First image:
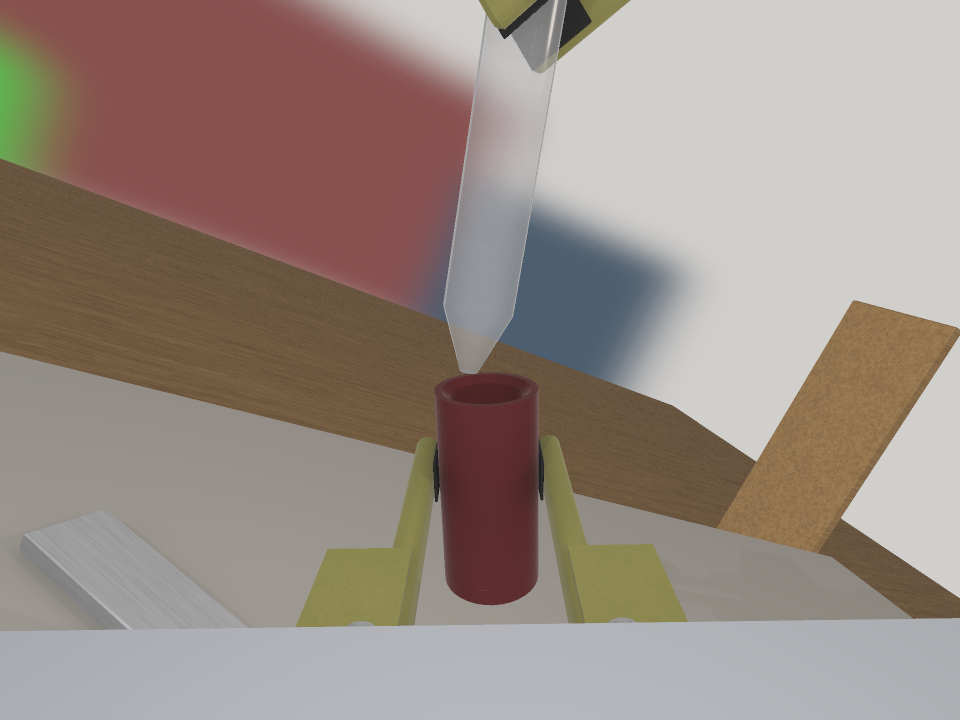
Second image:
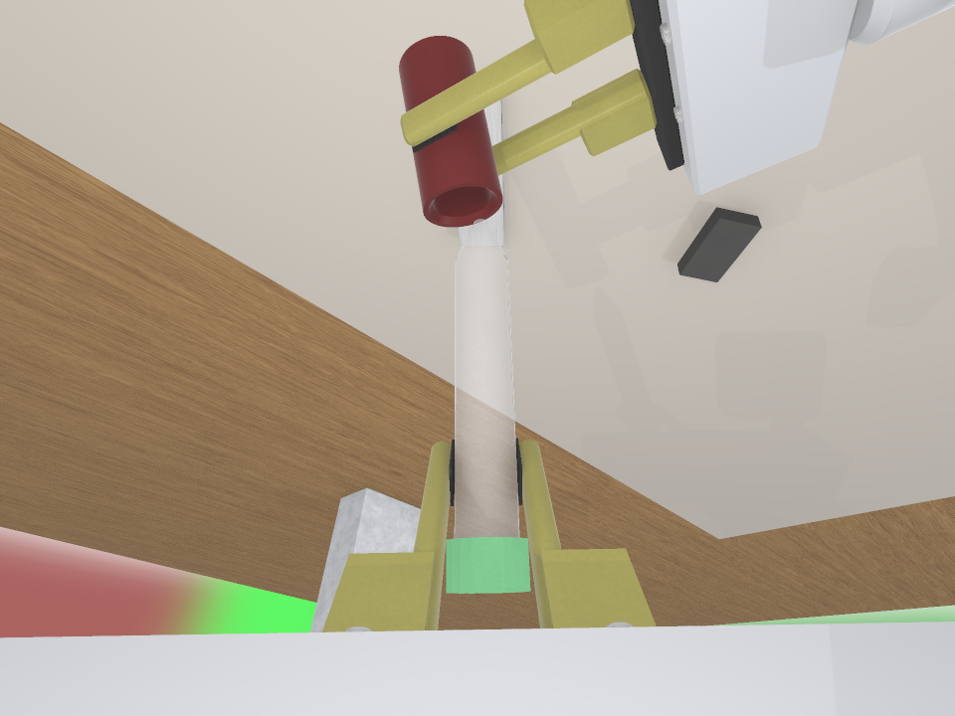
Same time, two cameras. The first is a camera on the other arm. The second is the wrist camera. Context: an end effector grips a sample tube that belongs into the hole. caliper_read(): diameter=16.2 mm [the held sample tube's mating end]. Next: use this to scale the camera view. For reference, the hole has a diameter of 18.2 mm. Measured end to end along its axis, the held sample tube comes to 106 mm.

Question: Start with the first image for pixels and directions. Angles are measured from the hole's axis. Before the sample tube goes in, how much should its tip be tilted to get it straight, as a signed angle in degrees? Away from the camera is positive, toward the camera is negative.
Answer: +5°
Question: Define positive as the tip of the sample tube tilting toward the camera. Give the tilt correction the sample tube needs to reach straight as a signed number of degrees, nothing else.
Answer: -5
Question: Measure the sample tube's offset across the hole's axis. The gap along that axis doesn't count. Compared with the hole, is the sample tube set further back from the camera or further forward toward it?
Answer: Further forward
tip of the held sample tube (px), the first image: x=468, y=371
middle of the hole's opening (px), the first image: x=486, y=387
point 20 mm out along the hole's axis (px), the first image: x=483, y=306
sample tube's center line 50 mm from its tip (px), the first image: x=503, y=148
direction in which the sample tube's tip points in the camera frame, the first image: [-0.16, 0.97, 0.19]
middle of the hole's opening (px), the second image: x=463, y=206
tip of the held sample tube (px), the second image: x=480, y=222
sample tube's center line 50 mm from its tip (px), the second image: x=483, y=373
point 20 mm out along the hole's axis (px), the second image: x=474, y=265
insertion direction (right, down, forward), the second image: [-0.18, -0.95, 0.24]
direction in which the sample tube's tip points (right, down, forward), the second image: [-0.02, -0.93, 0.37]
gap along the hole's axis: 5.2 mm
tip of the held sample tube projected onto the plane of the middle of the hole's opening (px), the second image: x=477, y=208
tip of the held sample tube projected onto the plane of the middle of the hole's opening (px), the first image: x=469, y=392
